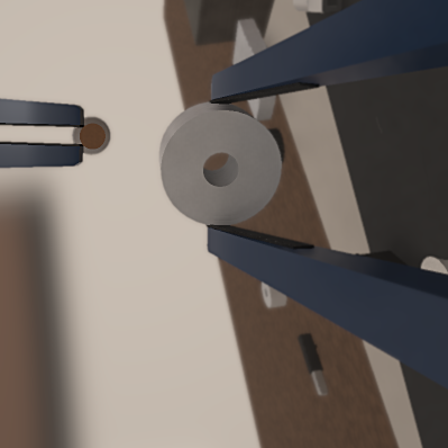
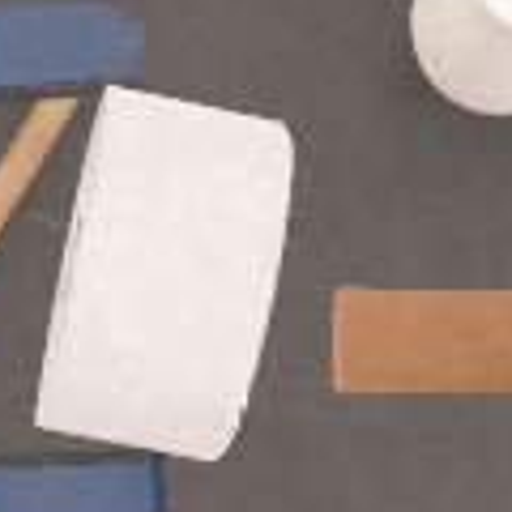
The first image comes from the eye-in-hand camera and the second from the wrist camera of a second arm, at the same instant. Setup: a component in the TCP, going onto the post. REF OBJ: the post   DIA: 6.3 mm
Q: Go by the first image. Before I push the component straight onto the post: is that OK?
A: No. Swing the component's rear end 6° to the right and 11° toward the top of the picture, pivoting on its leading end. Move the component 28.5 mm to the left and 4.4 mm toward the top of the picture. Then slide it straight on.

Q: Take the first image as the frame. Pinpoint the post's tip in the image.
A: [92, 136]

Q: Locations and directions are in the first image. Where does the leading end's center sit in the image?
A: [212, 155]

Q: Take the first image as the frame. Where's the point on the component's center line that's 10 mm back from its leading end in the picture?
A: [218, 165]

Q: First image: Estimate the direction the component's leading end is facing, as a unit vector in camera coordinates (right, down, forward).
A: [0.05, -0.26, 0.96]

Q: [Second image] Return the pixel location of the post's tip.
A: [338, 341]

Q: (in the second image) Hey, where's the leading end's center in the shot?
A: [248, 293]

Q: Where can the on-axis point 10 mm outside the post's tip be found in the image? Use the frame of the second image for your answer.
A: [171, 341]

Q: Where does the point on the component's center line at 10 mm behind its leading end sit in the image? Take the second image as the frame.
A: [117, 265]

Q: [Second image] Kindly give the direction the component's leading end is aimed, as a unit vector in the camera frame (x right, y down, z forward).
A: [0.97, 0.20, 0.13]

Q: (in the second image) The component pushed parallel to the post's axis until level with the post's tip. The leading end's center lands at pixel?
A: [300, 293]

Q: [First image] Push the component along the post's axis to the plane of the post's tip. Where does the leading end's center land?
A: [208, 154]
